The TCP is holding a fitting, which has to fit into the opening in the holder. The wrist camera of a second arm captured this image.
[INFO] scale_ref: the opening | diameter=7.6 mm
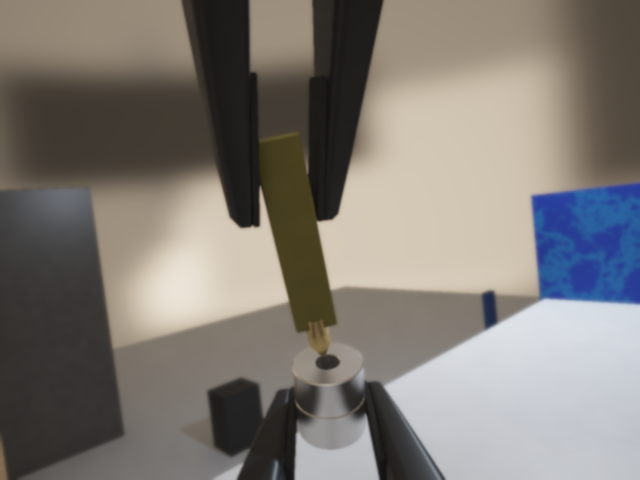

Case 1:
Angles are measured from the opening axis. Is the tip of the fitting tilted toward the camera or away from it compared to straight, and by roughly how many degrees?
Away from the camera, 3.6°
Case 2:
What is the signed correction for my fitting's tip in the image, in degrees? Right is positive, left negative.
-6.6°
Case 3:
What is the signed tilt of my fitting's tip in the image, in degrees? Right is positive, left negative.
6.6°
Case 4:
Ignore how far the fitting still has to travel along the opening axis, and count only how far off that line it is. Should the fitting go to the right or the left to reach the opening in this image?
The right
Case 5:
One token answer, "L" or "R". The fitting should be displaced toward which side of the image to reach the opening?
R
